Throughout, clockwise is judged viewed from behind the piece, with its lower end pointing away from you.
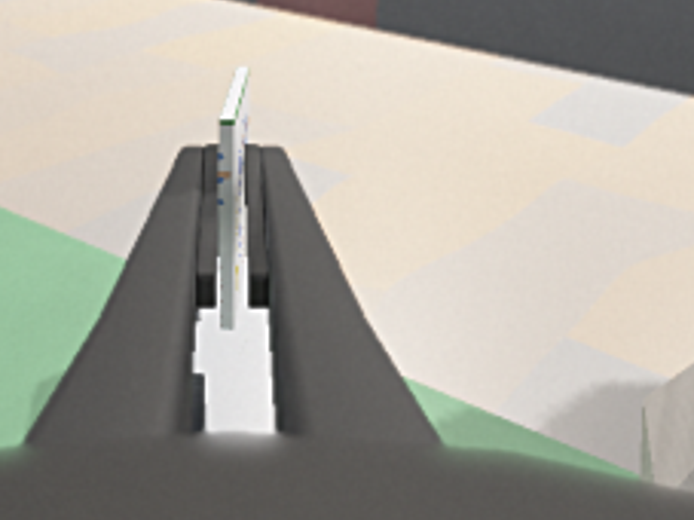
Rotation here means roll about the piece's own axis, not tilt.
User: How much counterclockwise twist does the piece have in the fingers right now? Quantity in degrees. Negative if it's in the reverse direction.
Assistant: -6
